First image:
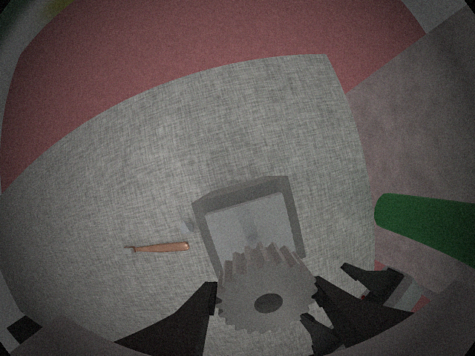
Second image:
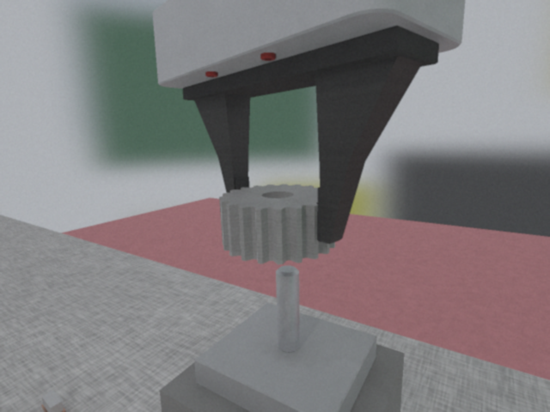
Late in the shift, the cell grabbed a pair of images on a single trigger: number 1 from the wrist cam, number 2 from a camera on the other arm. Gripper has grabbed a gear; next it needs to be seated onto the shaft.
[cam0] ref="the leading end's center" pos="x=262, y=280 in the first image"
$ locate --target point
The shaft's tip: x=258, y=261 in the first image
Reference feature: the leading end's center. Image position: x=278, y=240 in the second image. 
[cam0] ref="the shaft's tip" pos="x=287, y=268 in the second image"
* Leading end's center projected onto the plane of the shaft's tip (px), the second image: x=279, y=272
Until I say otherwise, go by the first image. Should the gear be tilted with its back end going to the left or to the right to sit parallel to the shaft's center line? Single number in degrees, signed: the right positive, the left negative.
-1
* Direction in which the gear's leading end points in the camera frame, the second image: [0.03, 0.97, 0.24]
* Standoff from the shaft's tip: 14.6 mm
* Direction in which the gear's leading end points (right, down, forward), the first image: [-0.03, -0.04, 1.00]
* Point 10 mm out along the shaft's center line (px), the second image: x=287, y=247
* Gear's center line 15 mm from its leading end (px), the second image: x=278, y=207
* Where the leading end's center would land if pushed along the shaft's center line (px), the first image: x=259, y=268
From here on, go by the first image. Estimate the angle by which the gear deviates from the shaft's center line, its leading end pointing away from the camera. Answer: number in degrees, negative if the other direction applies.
-2
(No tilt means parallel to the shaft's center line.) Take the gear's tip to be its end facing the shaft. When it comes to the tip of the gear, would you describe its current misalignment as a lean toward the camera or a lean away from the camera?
Toward
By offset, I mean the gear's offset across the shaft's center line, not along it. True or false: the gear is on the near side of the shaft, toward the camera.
False
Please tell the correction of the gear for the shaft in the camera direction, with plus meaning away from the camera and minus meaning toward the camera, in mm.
-5.0 mm
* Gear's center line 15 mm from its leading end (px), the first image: x=266, y=296
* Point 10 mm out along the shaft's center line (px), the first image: x=261, y=268
